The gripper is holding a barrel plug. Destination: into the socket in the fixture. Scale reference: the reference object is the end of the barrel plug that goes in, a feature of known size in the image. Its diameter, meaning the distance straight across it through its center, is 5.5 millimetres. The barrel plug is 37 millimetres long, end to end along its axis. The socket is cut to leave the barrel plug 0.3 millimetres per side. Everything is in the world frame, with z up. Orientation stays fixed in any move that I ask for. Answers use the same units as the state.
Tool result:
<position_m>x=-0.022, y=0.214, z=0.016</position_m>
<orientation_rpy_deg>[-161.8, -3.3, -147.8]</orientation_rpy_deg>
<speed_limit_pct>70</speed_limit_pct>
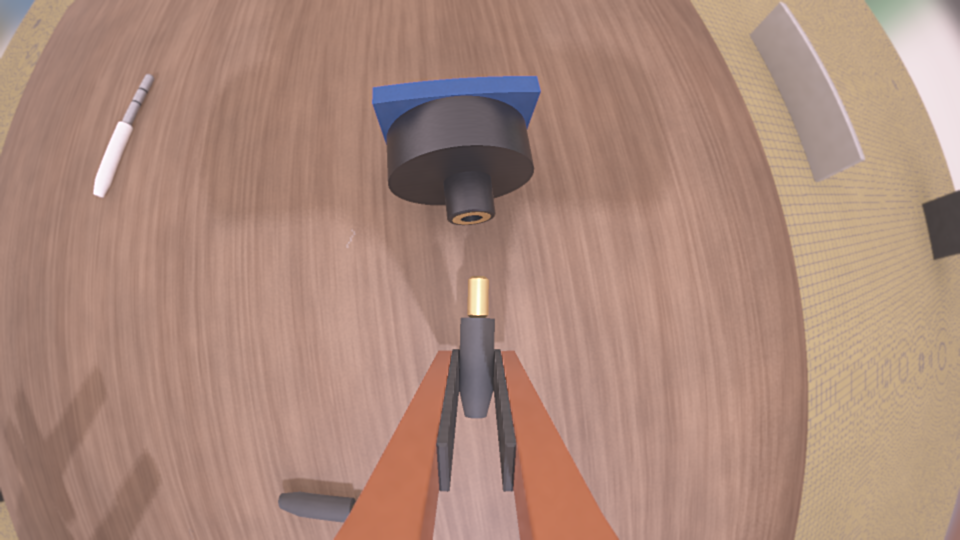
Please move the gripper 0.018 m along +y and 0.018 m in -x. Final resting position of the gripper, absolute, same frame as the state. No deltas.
x=-0.040, y=0.232, z=0.016
